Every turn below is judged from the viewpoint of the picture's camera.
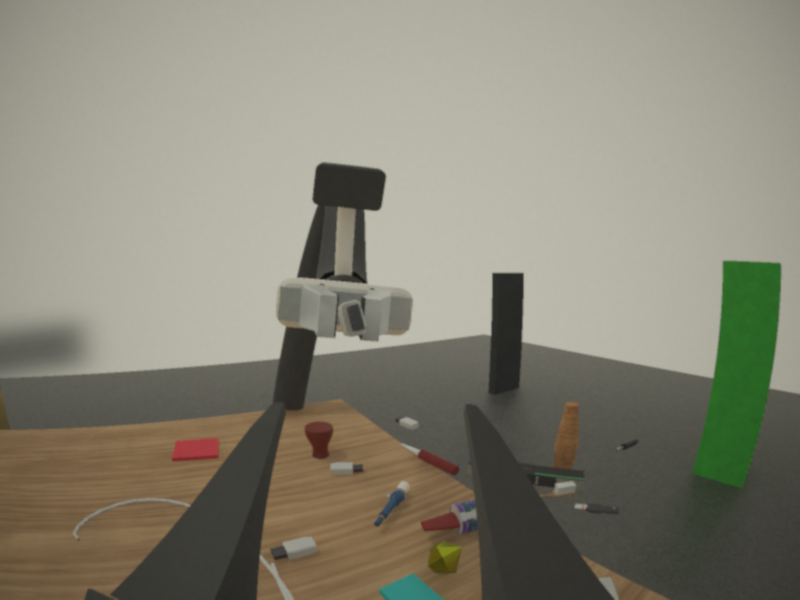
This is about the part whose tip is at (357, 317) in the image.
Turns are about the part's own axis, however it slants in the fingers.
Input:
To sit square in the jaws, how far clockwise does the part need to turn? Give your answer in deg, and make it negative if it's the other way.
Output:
19
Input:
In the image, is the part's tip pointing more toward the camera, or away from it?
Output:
toward
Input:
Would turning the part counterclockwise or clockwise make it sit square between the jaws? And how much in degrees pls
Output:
clockwise, 19°
